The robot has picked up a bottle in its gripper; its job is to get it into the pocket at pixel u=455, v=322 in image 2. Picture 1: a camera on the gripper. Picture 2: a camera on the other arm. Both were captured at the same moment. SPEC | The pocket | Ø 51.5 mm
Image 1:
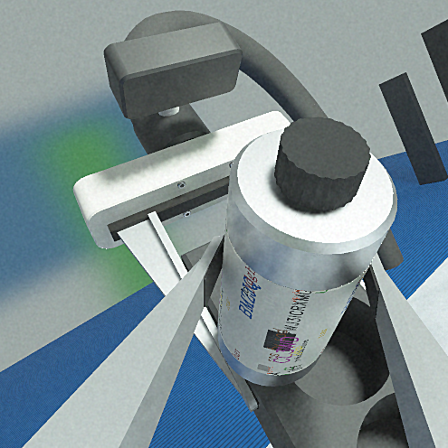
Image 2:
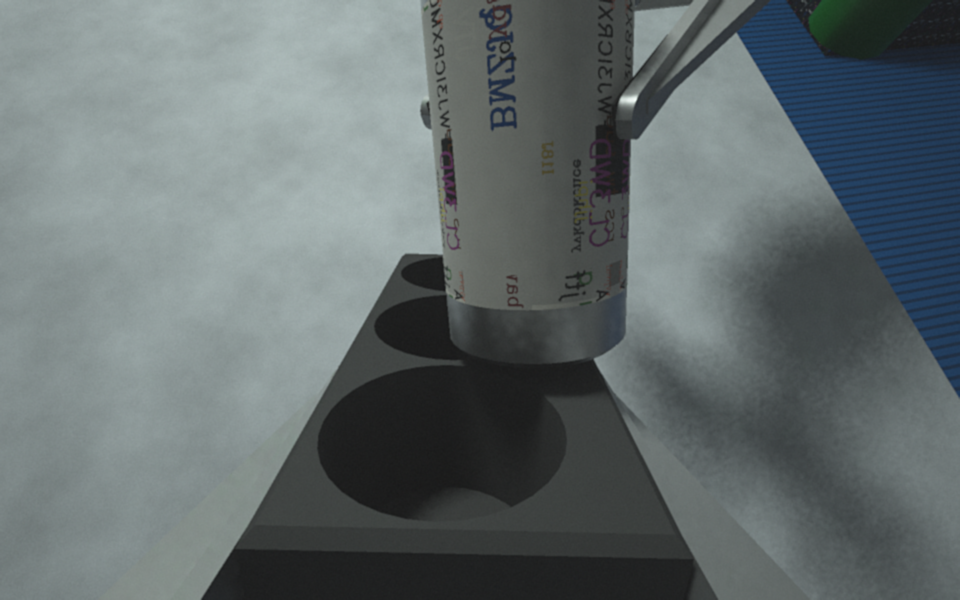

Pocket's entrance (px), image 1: [336, 343]
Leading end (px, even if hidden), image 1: [271, 331]
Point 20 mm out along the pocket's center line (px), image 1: [342, 323]
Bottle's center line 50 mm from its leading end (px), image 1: [288, 272]
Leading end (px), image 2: [535, 334]
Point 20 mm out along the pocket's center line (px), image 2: [456, 262]
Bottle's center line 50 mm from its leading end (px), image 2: [529, 147]
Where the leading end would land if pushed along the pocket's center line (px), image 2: [534, 351]
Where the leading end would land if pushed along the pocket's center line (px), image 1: [271, 336]
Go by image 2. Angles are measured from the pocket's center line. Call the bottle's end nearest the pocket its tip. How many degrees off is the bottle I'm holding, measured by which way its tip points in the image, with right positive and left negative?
6°
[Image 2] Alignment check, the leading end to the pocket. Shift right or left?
Left
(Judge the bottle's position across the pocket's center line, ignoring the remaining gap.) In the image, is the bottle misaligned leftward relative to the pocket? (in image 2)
No
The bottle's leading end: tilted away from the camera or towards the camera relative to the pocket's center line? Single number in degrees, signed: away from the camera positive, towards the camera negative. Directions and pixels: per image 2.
-4
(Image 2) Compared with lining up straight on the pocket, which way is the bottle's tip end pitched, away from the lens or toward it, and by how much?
Toward the lens, 4°
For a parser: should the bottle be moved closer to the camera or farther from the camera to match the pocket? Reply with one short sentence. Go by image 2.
It should be moved farther from the camera.
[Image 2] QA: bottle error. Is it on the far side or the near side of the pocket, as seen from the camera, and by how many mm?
Near side, 17.9 mm
